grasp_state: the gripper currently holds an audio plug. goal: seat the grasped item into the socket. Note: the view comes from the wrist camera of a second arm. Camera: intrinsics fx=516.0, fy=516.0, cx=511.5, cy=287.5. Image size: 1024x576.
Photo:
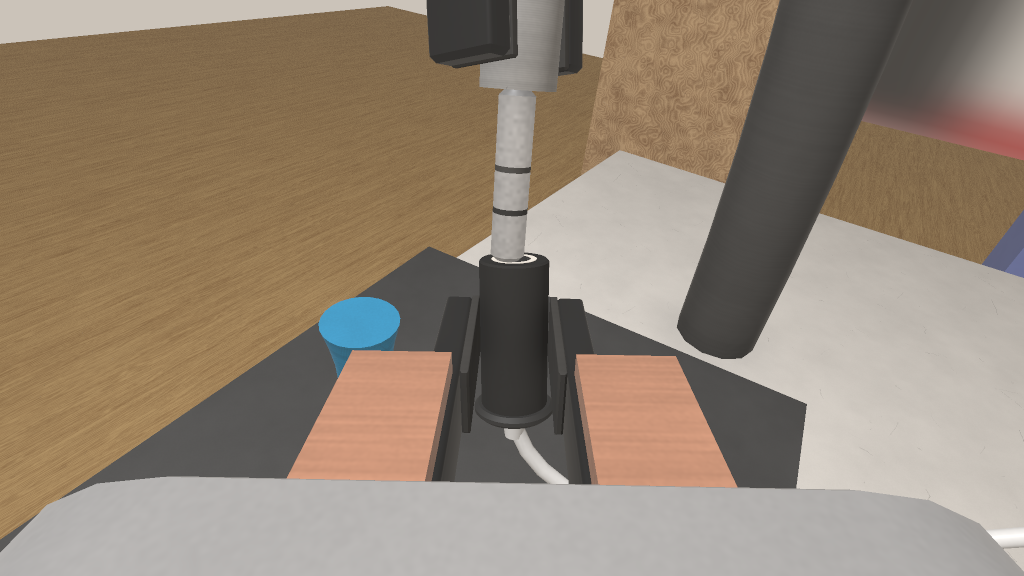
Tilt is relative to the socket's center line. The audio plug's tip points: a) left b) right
a
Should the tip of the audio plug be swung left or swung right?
It should be swung right.
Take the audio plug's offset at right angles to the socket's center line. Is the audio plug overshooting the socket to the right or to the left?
left
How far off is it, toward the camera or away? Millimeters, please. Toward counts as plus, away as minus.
+4.5 mm
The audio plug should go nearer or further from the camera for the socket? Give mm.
Further, 4.5 mm.
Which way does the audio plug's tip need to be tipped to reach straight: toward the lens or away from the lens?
Toward the lens, by 6°.
